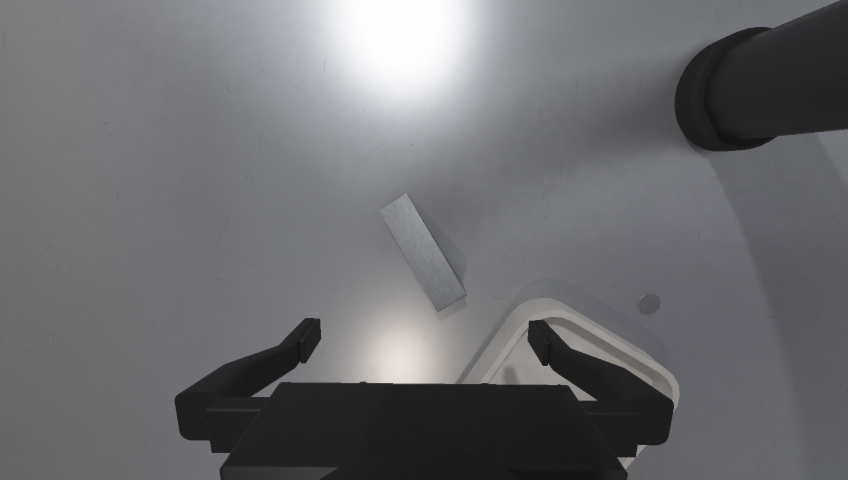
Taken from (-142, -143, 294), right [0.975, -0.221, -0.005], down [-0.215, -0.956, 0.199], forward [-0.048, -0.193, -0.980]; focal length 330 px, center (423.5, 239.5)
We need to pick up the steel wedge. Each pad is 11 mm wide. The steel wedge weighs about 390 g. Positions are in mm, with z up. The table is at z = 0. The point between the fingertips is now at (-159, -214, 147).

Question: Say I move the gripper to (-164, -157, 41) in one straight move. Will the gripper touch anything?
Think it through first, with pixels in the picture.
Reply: Path of the gripper's tip: (424, 329) to (401, 197)
Height above the table: 147 mm to 41 mm
Nothing is in the way.
Answer: No
